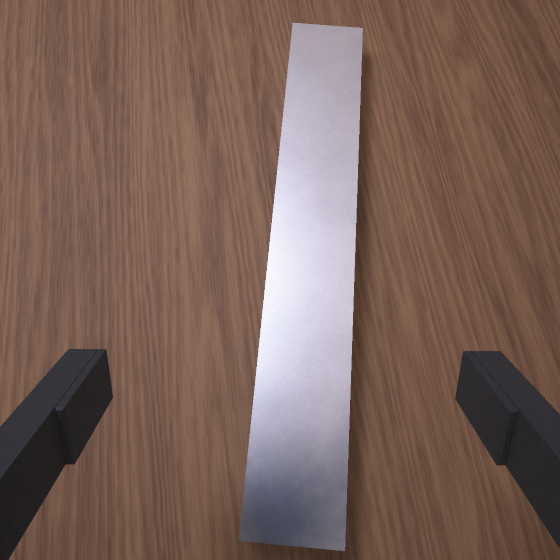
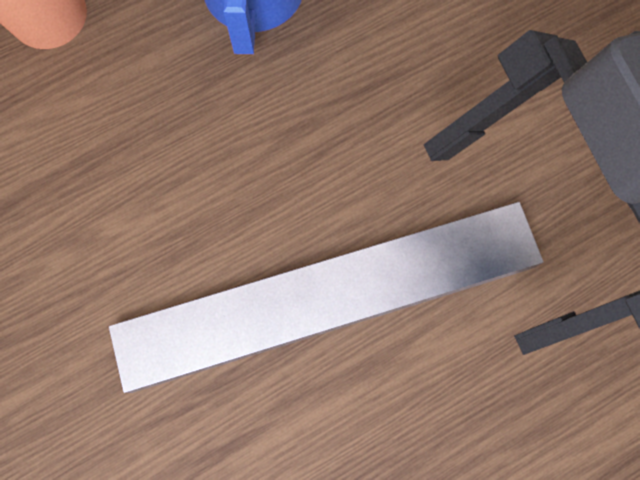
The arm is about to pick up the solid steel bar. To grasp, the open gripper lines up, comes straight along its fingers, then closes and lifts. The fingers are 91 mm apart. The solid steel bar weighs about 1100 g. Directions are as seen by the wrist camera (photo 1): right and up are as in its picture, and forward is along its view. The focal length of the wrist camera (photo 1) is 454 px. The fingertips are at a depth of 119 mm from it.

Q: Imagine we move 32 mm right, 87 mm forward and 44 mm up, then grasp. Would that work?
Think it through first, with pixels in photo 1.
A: Open fingertips: (253, 237) and (453, 238)
Their height above the table: 12 mm
Way in: clear.
The fingers overlap it by 11 mm from their tips.
Width at the pads: 37 mm
Once gripped, the pads press on it head-on.
Weight: about 1100 g
Center of mass: (312, 239)
The pads can hold that.
Answer: Yes.
